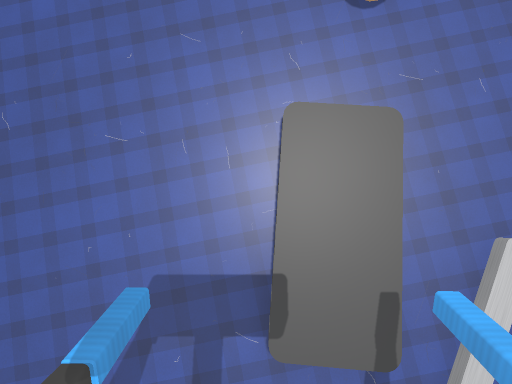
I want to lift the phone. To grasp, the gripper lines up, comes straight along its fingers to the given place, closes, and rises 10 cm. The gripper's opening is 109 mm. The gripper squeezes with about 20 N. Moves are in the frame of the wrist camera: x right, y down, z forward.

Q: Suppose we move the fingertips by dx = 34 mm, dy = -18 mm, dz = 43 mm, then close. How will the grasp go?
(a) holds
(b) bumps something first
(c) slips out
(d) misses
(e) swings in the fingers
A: a
